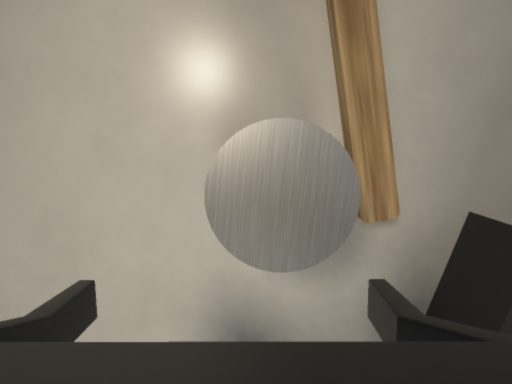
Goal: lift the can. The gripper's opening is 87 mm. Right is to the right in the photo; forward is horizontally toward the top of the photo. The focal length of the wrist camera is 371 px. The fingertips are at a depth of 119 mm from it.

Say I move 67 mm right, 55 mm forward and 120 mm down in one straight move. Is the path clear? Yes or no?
No
